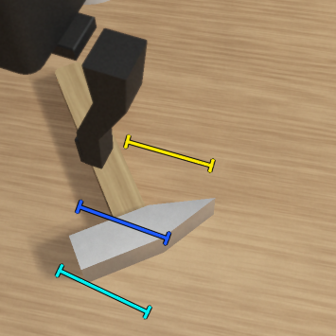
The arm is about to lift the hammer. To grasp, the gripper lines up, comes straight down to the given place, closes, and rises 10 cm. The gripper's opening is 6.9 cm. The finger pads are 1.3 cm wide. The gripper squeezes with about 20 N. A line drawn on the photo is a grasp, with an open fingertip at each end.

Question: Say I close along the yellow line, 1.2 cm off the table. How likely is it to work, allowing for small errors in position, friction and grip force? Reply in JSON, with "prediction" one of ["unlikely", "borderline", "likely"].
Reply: {"prediction": "unlikely"}
